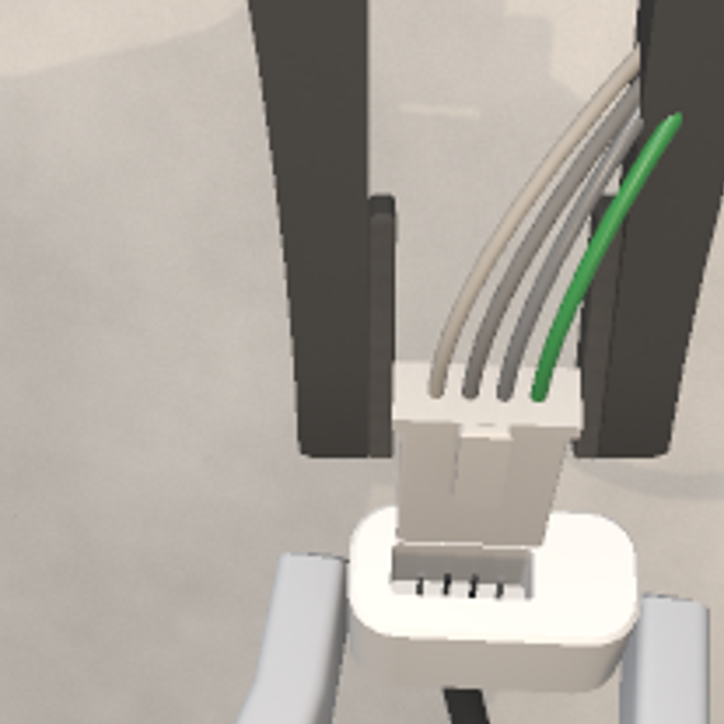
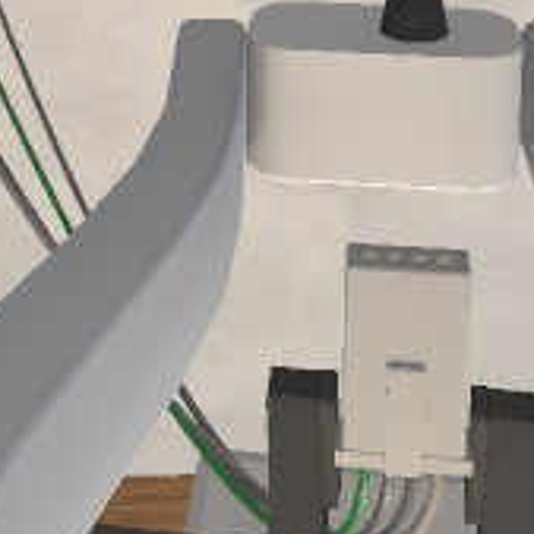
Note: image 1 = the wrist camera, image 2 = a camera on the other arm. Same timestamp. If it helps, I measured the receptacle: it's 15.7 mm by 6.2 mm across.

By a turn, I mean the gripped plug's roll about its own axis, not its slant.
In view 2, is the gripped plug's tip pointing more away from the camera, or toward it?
toward

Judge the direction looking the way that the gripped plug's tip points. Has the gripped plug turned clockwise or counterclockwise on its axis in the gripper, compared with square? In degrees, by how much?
clockwise, 3°

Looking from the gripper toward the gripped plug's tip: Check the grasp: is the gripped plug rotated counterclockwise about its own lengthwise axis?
no

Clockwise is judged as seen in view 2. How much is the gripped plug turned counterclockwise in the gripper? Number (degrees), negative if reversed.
3
